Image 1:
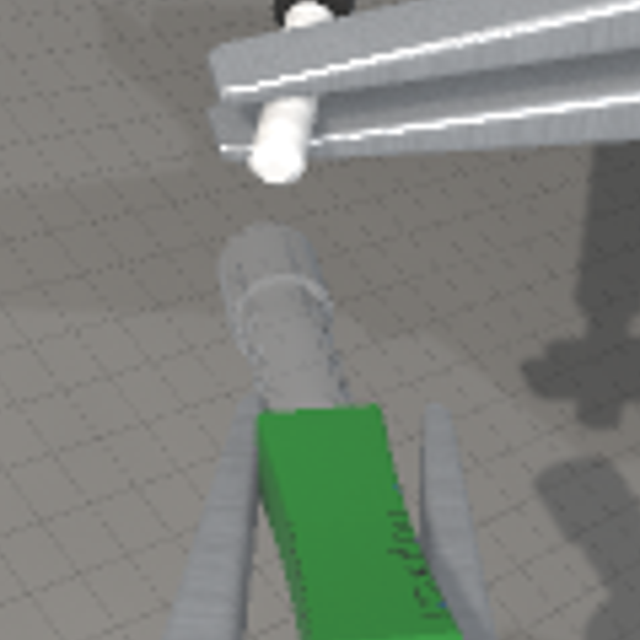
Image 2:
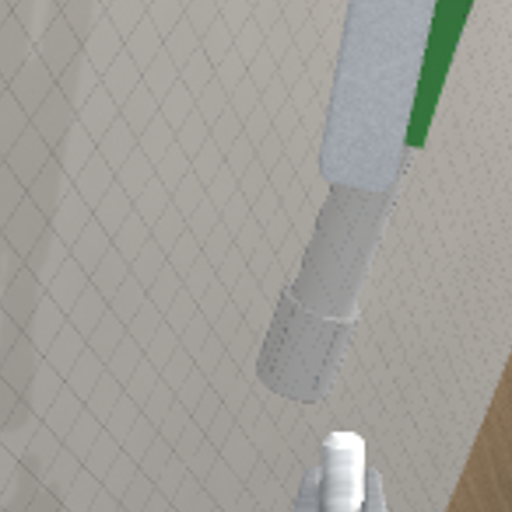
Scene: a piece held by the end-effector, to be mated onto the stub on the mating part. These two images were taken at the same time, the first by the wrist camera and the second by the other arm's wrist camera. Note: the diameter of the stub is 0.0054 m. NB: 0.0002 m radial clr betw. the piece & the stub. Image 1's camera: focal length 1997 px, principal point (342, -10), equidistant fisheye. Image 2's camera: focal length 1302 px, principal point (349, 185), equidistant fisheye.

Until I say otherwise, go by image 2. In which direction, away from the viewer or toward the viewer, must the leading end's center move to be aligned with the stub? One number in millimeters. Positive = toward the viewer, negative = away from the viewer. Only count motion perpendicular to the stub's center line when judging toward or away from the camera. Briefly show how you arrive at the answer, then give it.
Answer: Image 2: leading end at (292, 380), stub at (343, 434)
Image 1: leading end at (267, 266), stub at (274, 172)
Let g be the gap along the axis, d the offset away from image 2's camera, and s the offset to the right in image 2
s ≈ -6.5 mm
In image 2 it looks 6.3 mm out along the axis: 0.97 g + 0.25 d + 0.01 s = 6.3
In image 1 it looks 1.4 mm across the axis (right is positive): -0.98 d - 0.18 s = 1.4
Solving: g = 6.6 mm, d = -0.2 mm
Final answer: -0.2
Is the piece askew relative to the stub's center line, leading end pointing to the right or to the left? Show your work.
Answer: Leading end at (292, 380)
20 mm back along its center line: (345, 239)
If it were straight, that would be at (297, 220)
The difference has a component of 48.9 px to the right
At about 8.4 px/mm, that's 48.9 / 8.4 = 5.8 mm
Its back end leans asin(5.8 / 20) = 17° that way, so its leading end points to the left
Final answer: Left
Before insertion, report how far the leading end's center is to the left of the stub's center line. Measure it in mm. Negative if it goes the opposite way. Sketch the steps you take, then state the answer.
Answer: Leading end at (292, 380), stub at (343, 434)
Gap along the axis ≈ 6.6 mm
Pushed straight on, it lands at (290, 432)
Its miss has a component of 52.8 px to the left
Scale that way ≈ 8.08 px/mm
Offset = 52.8 / 8.08 = 6.5 mm
Final answer: +6.5
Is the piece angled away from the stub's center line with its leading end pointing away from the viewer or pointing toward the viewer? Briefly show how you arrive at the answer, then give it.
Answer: If it were straight, the piece would be seen about 78° from end-on
It's seen about 62° from end-on
Its back end leans 78 - 62 = 16° toward the viewer, so its leading end points away from the viewer
Final answer: Away
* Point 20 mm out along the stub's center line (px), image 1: (241, 313)
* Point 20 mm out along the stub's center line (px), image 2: (349, 275)
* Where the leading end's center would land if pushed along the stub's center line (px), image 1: (277, 221)
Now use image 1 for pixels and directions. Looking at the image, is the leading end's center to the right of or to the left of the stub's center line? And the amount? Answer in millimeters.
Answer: Right, 1.4 mm
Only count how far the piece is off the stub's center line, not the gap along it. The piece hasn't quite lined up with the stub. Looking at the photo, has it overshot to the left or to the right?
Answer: It has overshot to the right.
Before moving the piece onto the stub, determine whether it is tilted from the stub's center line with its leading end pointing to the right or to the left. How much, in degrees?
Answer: Left, 12 degrees
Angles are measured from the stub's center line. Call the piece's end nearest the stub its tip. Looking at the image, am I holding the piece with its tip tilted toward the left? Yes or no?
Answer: Yes
